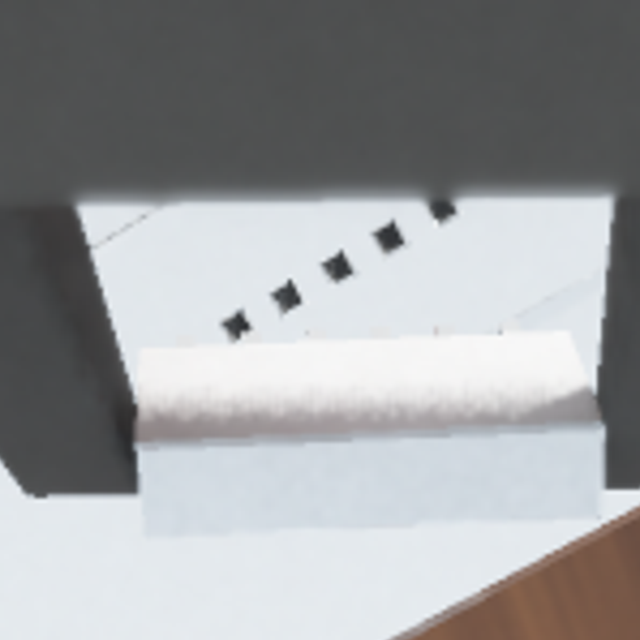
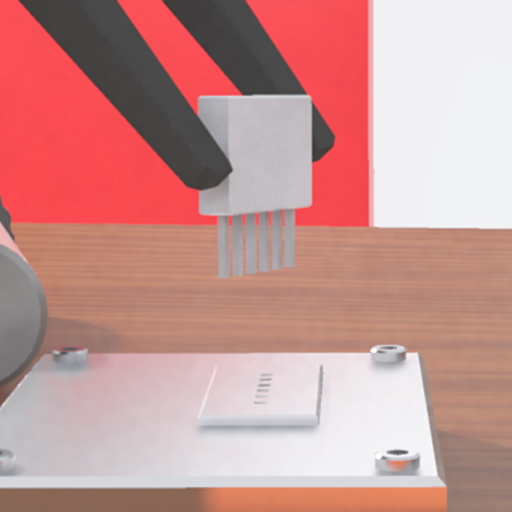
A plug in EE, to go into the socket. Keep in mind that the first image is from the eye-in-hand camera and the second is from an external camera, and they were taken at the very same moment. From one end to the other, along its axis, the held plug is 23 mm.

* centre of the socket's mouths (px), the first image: (364, 254)
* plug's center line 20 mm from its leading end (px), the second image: (256, 120)
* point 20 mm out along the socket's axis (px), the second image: (262, 240)
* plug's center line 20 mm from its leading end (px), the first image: (369, 459)
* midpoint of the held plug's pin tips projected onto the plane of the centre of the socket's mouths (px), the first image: (348, 250)
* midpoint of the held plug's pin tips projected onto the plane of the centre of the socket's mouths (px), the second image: (259, 389)
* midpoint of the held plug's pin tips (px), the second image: (257, 272)
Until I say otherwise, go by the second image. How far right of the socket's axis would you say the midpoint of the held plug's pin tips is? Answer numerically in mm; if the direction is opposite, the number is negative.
-0.6
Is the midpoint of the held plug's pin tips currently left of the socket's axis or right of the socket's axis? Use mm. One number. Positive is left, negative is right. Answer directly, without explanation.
0.6
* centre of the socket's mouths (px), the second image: (263, 387)
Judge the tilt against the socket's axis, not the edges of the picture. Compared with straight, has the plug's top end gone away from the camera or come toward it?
Away
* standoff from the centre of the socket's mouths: 15.9 mm
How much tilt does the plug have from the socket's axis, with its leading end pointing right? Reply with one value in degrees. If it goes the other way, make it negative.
0
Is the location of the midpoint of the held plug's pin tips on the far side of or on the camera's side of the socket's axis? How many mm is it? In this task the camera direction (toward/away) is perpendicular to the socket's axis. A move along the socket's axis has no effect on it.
camera's side, 0.7 mm
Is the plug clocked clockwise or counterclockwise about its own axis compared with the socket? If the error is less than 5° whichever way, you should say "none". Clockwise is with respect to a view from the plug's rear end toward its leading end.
clockwise
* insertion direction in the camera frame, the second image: [0.01, 0.98, 0.19]
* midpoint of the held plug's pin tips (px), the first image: (348, 338)
